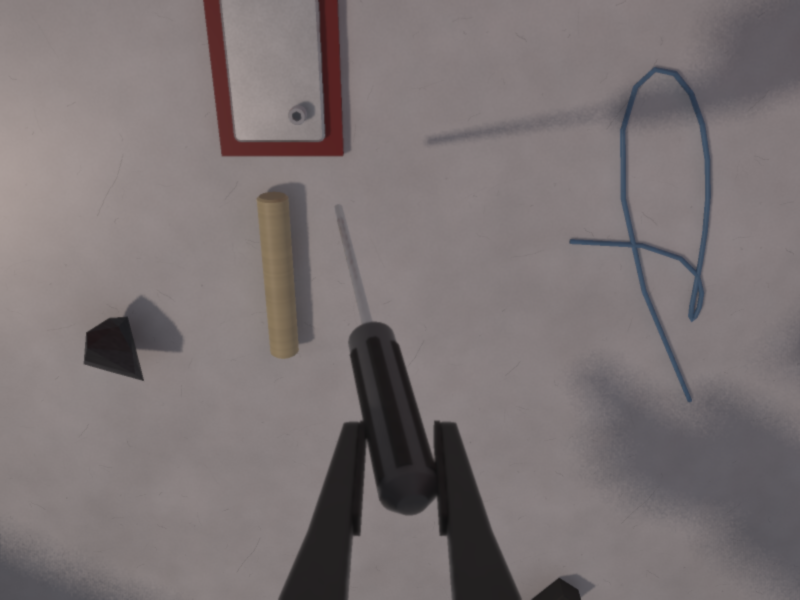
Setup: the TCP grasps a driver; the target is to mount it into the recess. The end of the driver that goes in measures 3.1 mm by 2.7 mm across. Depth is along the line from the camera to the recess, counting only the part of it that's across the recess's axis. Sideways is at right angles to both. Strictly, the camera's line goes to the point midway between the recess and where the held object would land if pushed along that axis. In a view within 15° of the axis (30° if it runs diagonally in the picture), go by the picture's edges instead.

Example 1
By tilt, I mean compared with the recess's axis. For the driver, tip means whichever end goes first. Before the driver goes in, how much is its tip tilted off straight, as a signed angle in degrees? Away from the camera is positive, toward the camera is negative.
-3°
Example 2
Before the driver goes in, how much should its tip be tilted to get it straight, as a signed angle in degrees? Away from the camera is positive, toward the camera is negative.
+3°
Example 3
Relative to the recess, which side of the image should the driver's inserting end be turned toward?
Right
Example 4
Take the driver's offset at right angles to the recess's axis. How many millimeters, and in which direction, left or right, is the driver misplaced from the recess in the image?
26.4 mm, right
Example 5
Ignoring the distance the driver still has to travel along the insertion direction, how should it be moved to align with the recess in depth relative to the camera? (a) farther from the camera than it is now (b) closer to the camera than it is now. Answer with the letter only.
b
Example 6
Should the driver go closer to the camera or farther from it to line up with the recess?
Closer
